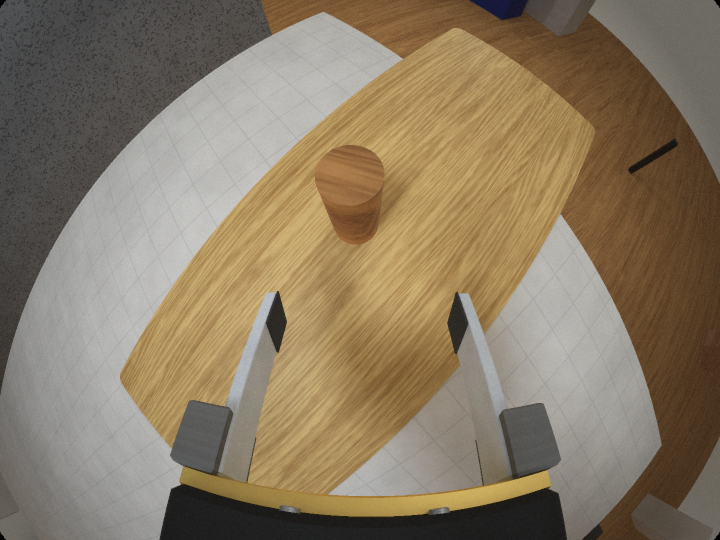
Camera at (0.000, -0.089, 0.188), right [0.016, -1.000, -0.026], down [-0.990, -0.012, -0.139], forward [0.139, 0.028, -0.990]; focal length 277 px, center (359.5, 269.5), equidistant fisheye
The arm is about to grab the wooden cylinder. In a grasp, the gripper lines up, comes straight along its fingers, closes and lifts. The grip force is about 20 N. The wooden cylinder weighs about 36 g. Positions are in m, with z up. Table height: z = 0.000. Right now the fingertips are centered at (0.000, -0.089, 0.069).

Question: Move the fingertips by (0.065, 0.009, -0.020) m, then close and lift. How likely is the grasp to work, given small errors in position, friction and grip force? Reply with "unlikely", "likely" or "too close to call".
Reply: likely

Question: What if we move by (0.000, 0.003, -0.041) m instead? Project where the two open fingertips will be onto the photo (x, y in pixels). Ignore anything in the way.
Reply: (299, 307) and (426, 308)

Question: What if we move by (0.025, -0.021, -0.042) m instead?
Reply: (340, 266) and (462, 267)

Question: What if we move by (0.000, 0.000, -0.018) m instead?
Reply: (293, 307) and (440, 308)

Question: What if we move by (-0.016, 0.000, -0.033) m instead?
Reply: (300, 335) and (433, 336)
